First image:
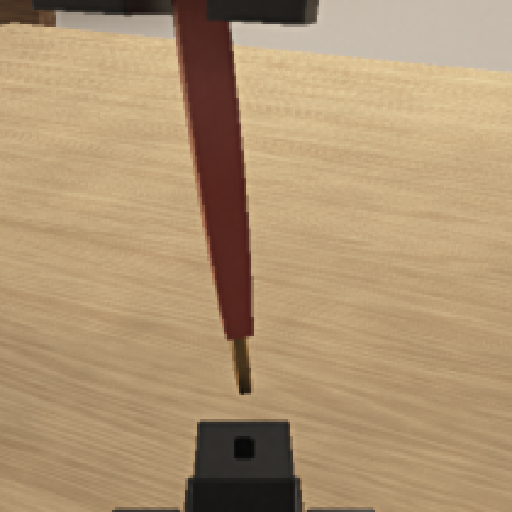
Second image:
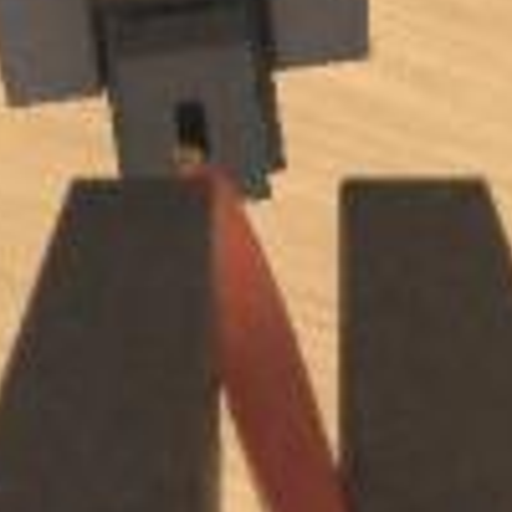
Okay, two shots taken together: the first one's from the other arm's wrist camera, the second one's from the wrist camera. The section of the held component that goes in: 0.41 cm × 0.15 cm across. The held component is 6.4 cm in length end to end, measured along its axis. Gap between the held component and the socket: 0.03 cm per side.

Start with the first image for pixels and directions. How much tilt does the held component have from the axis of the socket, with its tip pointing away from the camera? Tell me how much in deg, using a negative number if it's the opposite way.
7
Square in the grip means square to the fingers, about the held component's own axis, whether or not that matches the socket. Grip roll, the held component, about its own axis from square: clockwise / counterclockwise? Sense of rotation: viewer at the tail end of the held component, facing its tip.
counterclockwise
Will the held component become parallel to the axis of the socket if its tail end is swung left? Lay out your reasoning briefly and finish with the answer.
Tip at [243, 385]
30 mm back along its center line: [212, 121]
If it were straight, that would be at [243, 110]
The difference has a component of 30.8 px left
At about 10.22 px/mm, that's 30.8 / 10.22 = 3.0 mm
Its tail end leans asin(3.0 / 30) = 6° that way, so its tip points right
Answer: no
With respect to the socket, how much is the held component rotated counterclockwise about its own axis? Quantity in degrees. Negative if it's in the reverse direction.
9
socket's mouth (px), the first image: [243, 447]
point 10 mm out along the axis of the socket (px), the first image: [243, 364]
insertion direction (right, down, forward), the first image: [0.00, 0.96, 0.28]
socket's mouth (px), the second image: [192, 130]
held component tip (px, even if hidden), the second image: [193, 170]
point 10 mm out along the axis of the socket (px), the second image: [193, 185]
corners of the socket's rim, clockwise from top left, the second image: [174, 103], [201, 100], [210, 157], [182, 161]
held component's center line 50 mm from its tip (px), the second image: [288, 453]
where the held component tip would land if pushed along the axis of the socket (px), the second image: [192, 130]
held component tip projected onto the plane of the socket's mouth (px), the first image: [243, 447]
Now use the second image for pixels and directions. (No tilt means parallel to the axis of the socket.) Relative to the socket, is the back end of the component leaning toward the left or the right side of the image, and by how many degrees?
Toward the right side, 5 degrees
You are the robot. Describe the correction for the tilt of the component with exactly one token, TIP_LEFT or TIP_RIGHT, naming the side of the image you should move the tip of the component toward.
TIP_RIGHT
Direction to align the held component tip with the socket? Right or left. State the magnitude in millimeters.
0.0 mm
